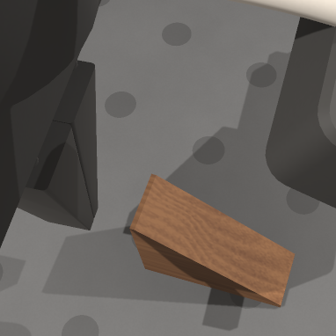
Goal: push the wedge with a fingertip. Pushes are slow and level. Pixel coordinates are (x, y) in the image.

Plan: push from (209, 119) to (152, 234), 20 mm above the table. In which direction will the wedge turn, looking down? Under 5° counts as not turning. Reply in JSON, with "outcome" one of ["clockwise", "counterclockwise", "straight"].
{"outcome": "counterclockwise"}
